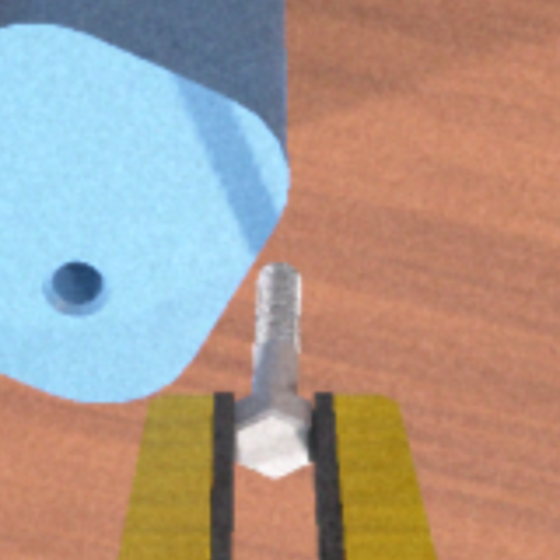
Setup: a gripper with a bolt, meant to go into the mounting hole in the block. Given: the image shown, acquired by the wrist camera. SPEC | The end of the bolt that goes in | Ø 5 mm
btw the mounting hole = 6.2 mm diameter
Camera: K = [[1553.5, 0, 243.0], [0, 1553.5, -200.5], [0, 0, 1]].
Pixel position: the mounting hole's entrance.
[76, 288]

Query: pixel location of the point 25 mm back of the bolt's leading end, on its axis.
[273, 441]

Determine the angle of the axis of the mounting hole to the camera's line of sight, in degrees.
39°

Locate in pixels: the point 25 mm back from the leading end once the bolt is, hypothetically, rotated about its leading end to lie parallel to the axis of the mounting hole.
[280, 441]

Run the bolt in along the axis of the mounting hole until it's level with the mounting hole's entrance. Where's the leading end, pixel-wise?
[279, 269]

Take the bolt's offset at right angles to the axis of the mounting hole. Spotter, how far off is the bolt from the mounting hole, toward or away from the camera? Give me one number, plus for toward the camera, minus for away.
+5.0 mm

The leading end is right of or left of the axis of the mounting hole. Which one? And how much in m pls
Right, 0.0233 m

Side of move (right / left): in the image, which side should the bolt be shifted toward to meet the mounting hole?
Left
